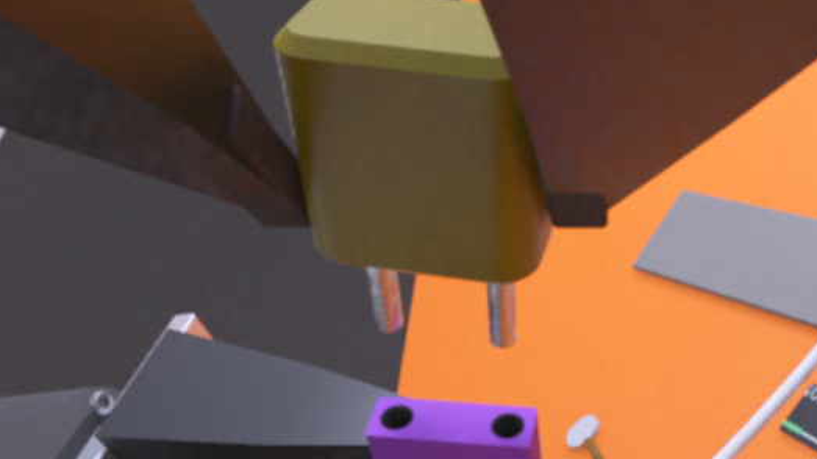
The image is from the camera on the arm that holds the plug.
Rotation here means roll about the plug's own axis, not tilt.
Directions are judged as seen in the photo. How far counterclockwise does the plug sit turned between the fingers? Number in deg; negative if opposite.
-8

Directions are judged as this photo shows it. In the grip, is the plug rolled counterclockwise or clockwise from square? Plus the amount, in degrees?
8° clockwise

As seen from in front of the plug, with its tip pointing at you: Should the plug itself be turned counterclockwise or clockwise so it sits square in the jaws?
clockwise
